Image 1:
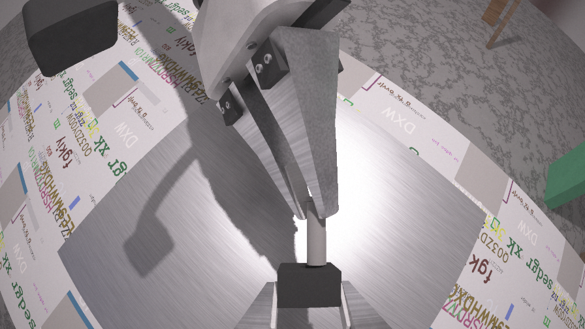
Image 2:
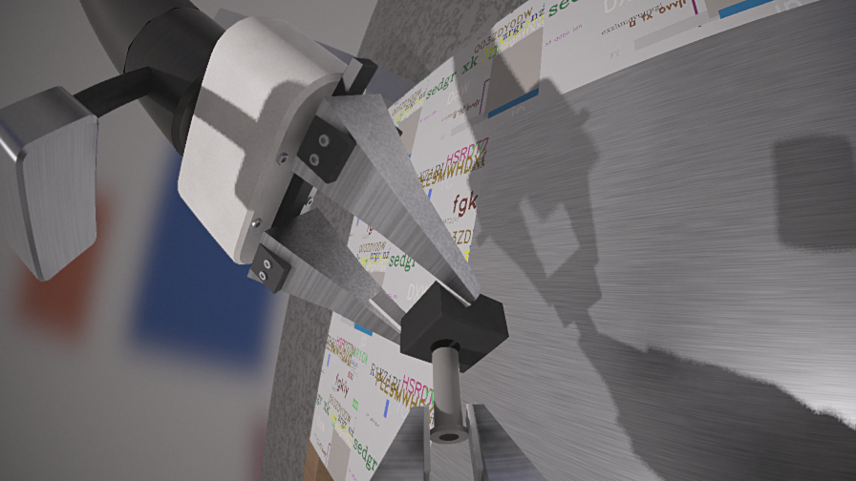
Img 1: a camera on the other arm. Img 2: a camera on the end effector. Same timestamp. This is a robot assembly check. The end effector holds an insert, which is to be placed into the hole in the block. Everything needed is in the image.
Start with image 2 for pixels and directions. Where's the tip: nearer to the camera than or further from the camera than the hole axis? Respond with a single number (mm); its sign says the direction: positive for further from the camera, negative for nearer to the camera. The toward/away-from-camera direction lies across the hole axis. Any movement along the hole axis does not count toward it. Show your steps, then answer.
Image 2: tip at (445, 354), hole at (445, 347)
Image 1: tip at (316, 264), hole at (311, 266)
Let g be the gap along the axis, d the offset away from image 2's camera, and s the offset to the right in image 2
s ≈ -0.2 mm
In image 2 it looks 2.5 mm out along the axis: 0.82 g + 0.57 d = 2.5
In image 1 it looks 2.5 mm across the axis (right is positive): 0.77 d - 0.64 s = 2.5
Solving: g = 0.9 mm, d = 3.1 mm
=> 3.1
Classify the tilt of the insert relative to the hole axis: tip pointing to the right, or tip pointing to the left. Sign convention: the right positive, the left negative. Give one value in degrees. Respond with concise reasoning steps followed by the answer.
Tip at (445, 354)
30 mm back along its center line: (448, 427)
If it were straight, that would be at (449, 427)
The difference has a component of 0.5 px to the left
At about 3.04 px/mm, that's 0.5 / 3.04 = 0.2 mm
Its rear end leans asin(0.2 / 30) = 0° that way
=> 0
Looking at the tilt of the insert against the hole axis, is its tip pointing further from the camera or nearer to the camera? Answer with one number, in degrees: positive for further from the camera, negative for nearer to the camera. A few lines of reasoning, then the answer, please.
Tip at (445, 354)
30 mm back along its center line: (448, 427)
If it were straight, that would be at (449, 427)
The difference has a component of 0.0 px nearer to the camera
At about 1.15 px/mm, that's 0.0 / 1.15 = 0.0 mm
Its rear end leans asin(0.0 / 30) = 0° that way
=> 0
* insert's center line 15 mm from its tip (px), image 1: (316, 234)
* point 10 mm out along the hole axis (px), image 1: (311, 246)
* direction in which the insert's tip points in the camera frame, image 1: [0.00, 0.97, -0.24]
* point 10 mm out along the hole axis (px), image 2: (446, 370)
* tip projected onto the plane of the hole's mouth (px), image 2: (445, 352)
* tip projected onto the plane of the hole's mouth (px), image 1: (316, 266)
